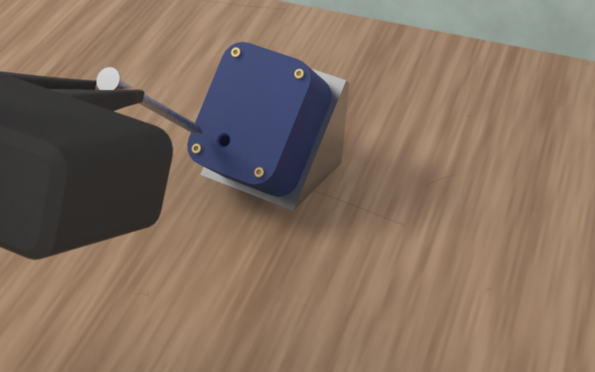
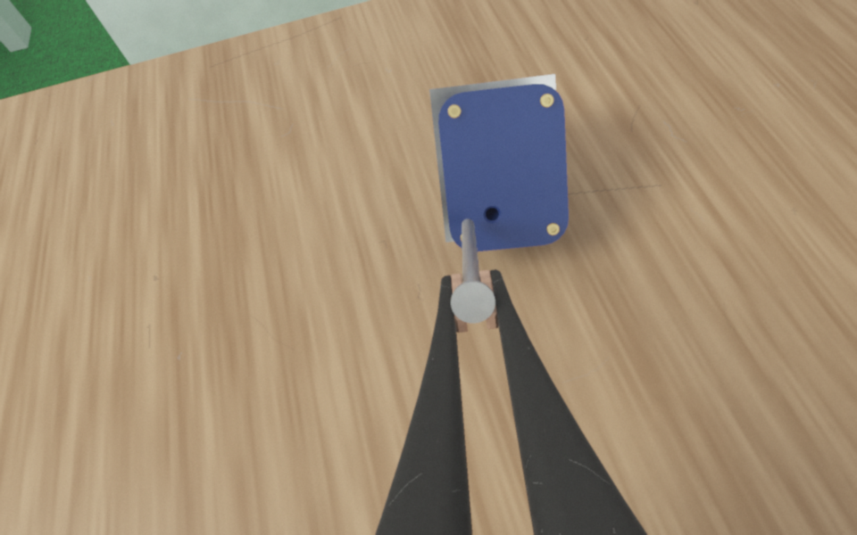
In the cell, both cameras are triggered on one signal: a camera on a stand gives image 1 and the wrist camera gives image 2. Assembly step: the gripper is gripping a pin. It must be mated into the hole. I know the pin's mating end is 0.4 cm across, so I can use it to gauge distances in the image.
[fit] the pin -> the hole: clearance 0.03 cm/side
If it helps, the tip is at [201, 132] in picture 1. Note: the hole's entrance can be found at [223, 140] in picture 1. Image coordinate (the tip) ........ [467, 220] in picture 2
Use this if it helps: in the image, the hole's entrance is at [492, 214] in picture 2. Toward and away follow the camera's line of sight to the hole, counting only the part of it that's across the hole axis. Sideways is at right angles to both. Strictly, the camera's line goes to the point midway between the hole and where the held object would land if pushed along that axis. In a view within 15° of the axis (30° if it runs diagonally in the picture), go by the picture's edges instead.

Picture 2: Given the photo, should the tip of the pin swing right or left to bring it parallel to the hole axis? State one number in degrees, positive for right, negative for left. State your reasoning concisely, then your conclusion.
Tip at [467, 220]
50 mm back along its center line: [470, 264]
If it were straight, that would be at [474, 264]
The difference has a component of 4.0 px left
At about 4.09 px/mm, that's 4.0 / 4.09 = 1.0 mm
Its rear end leans asin(1.0 / 50) = 1° that way, so its tip points right
Answer: -1
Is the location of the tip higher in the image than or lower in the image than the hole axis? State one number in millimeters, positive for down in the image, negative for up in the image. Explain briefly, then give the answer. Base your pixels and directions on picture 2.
Tip at [467, 220], hole at [492, 214]
Gap along the axis ≈ 3.7 mm
Pushed straight in, it lands at [467, 218]
Its miss has a component of 4.1 px down in the image
Scale that way ≈ 2.91 px/mm
Offset = 4.1 / 2.91 = 1.4 mm
Answer: 1.4
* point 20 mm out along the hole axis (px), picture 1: [203, 128]
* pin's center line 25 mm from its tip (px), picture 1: [174, 117]
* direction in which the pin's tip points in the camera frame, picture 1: [0.34, 0.20, 0.92]
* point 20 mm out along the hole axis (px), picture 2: [497, 228]
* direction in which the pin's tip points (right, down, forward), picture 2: [0.05, -0.30, 0.95]
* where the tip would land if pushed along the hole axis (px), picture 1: [205, 134]
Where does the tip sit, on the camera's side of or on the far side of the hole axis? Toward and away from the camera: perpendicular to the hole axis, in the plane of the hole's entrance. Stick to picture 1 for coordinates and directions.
far side
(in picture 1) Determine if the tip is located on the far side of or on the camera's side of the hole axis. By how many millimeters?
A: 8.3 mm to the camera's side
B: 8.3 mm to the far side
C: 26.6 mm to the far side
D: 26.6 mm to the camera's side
B
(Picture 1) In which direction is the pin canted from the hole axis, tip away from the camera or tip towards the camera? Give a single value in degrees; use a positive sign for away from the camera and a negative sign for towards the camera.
-1
